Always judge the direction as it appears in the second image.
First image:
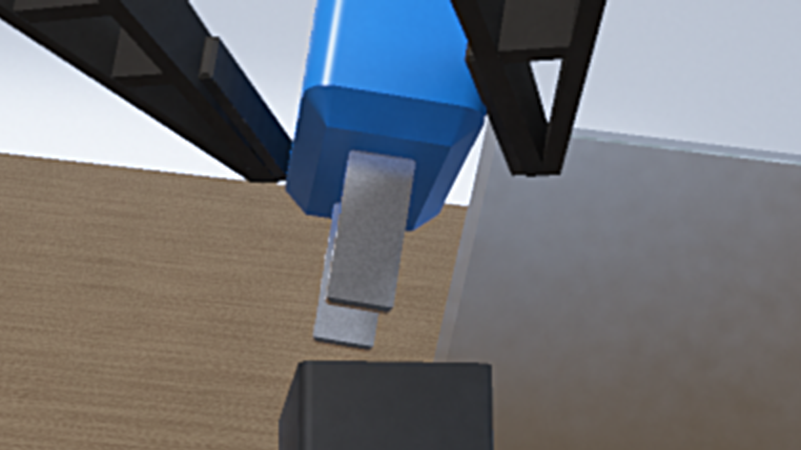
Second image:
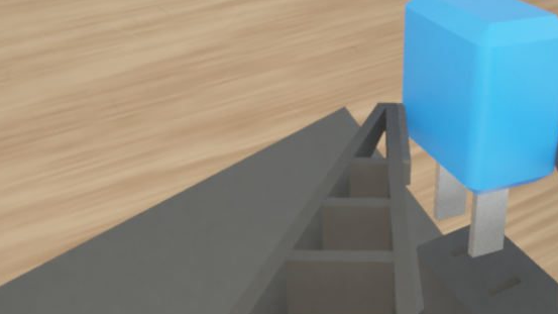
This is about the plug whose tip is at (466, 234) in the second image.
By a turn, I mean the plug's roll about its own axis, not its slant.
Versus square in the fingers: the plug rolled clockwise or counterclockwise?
Counterclockwise

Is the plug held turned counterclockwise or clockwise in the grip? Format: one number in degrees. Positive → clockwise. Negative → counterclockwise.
-24
